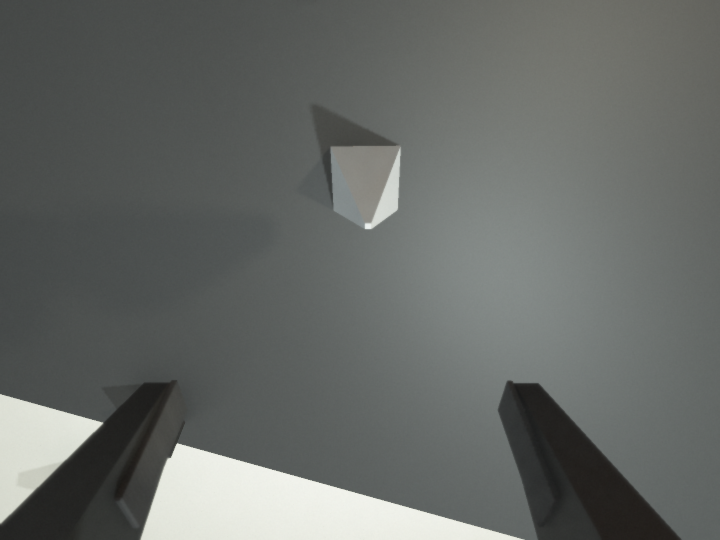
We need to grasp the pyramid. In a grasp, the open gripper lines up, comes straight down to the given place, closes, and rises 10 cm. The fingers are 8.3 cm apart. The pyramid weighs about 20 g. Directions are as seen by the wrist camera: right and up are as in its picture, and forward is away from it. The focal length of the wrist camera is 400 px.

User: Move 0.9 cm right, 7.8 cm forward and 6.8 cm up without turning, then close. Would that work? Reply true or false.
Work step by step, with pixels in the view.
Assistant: Open fingertips: (278, 190) and (460, 192)
Their height above the table: 2.5 cm
Way in: clear.
The fingers overlap it by 2.6 cm from their tips.
Width at the pads: 1.8 cm
Once gripped, the pads press on it about 15° from head-on.
Weight: about 20 g
Center of mass: (366, 190), 0.4 cm horizontally from the middle of where it's gripped
The pads can hold that.
Answer: true

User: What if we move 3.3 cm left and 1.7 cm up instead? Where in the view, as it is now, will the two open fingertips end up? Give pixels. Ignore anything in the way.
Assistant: (55, 328) and (375, 329)

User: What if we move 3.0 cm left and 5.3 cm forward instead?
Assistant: (165, 352) and (376, 352)

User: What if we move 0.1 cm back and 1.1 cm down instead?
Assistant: (182, 436) and (502, 436)

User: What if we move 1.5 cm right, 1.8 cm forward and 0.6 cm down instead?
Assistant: (257, 395) and (528, 395)
